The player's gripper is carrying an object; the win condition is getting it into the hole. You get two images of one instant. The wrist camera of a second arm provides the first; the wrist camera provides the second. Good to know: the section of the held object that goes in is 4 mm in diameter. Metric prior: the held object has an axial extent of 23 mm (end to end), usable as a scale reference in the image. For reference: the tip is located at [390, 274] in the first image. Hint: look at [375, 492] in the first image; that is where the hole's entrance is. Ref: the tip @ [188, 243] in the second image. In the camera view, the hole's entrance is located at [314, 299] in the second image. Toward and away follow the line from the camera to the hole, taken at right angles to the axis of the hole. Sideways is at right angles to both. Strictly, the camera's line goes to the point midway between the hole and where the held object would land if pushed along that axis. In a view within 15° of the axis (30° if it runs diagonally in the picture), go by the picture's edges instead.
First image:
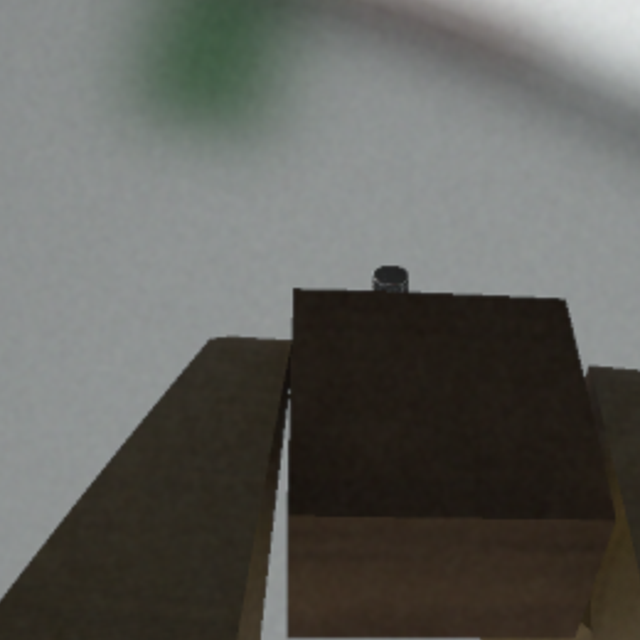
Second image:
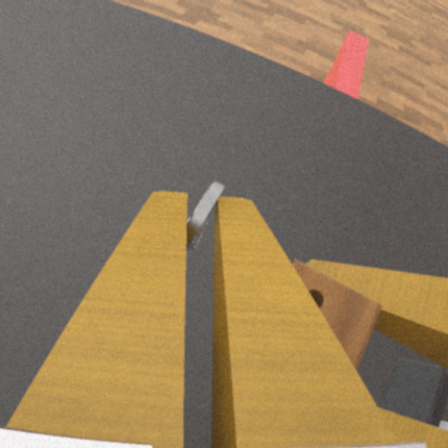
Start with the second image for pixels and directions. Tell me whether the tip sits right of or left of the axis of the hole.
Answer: left
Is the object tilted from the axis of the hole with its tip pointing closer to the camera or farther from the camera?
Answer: farther
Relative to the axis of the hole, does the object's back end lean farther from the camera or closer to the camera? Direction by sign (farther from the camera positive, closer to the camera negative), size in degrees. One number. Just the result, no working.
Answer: -4
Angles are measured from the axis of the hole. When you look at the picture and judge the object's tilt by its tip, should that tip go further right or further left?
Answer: The tip should go further right.
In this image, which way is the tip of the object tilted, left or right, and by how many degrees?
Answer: Left, 6 degrees
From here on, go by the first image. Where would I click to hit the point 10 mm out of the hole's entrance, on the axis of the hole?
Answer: [368, 562]
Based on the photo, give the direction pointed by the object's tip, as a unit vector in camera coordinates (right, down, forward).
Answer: [0.03, -0.74, -0.68]
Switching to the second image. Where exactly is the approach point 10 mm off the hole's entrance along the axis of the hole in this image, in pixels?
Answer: [329, 284]
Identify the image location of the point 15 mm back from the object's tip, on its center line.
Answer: [198, 220]
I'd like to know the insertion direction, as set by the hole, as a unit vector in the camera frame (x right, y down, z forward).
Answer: [-0.11, 0.40, 0.91]
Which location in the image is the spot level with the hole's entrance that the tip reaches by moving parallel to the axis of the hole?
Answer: [187, 244]
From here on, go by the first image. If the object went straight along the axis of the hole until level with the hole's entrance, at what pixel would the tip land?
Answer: [391, 271]
